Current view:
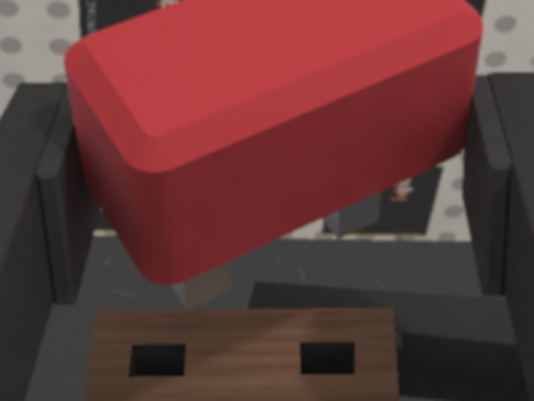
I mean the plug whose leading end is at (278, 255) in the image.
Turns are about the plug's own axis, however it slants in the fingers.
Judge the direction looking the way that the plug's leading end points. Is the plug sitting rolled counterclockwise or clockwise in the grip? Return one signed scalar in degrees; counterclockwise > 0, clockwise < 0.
30

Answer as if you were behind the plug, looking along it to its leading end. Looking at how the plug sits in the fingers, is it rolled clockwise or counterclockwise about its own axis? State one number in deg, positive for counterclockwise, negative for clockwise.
30

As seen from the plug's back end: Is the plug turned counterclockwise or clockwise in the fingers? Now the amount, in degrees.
Counterclockwise, 30 degrees

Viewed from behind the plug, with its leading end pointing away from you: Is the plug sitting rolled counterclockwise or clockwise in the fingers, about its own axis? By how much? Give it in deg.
Counterclockwise, 30 degrees
